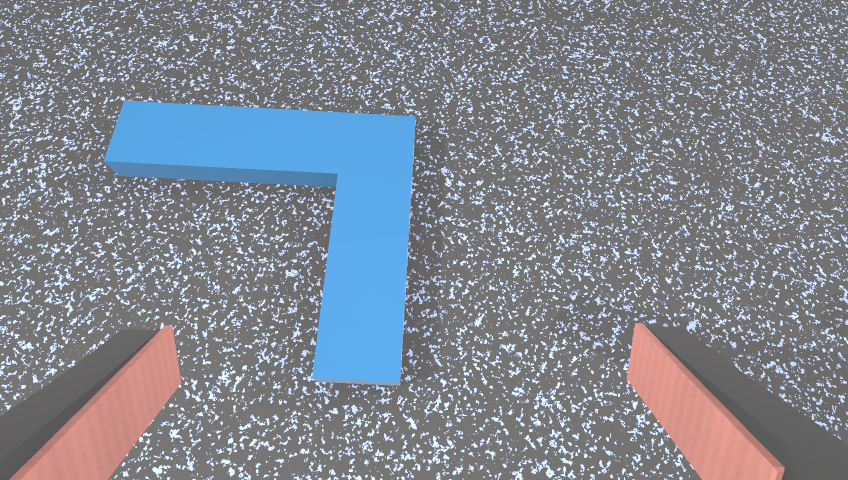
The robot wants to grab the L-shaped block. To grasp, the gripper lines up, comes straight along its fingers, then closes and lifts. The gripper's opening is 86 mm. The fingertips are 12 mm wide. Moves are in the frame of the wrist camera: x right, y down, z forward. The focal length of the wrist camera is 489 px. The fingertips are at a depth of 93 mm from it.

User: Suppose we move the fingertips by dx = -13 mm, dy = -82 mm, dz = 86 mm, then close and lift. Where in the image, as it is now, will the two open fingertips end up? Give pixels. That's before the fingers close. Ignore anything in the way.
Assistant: (261, 73) and (497, 76)

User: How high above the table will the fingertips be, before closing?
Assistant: 39 mm

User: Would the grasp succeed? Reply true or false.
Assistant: false

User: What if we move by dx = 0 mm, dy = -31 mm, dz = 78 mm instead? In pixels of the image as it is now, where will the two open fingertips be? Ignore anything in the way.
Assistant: (290, 212) and (537, 213)

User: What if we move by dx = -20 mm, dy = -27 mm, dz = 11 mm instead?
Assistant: (108, 212) and (513, 213)
